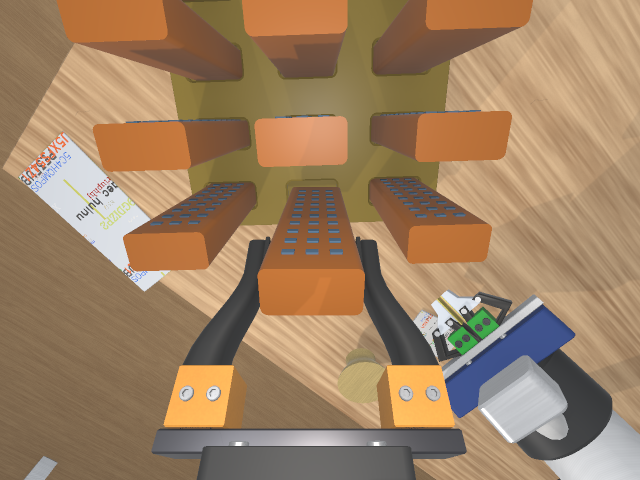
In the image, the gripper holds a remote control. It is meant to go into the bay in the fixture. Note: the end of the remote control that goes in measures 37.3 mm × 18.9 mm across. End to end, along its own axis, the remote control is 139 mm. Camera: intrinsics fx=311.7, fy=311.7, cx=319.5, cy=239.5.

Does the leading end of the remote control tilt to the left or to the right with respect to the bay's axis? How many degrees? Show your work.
Leading end at (316, 198)
50 mm back along its center line: (315, 218)
If it were straight, that would be at (315, 218)
The difference has a component of 0.0 px to the left
At about 1.61 px/mm, that's 0.0 / 1.61 = 0.0 mm
Its back end leans asin(0.0 / 50) = 0° that way
=> 0 deg

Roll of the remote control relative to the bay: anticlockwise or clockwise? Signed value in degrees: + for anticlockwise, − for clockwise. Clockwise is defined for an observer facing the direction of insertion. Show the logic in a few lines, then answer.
Across its leading end, its midline runs from (291, 198) to (340, 198)
Matched to the bay, that would run from (291, 199) to (340, 198)
So it's rolled about 2° clockwise
=> -2

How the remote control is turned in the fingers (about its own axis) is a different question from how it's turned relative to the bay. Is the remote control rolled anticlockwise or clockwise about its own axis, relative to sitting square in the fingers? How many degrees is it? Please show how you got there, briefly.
Across its leading end, its midline runs from (291, 198) to (340, 198)
Square in the fingers, that would run from (291, 198) to (340, 198)
So it's rolled about 0°
=> 0 deg

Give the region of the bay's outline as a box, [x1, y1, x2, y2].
[287, 180, 337, 207]

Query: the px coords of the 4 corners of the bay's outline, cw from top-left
(287, 181), (336, 180), (337, 205), (288, 207)

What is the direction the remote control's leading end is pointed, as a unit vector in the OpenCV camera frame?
[0.00, -0.36, 0.93]

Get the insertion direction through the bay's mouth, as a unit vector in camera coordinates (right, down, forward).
[0.00, -0.36, 0.93]

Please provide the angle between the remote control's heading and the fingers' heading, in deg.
30 deg

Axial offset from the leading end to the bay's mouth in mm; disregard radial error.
Hard to tell from nearly end-on: about 4 to 30 mm. A side view would settle it.

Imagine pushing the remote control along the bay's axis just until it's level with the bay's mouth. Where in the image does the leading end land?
(316, 195)
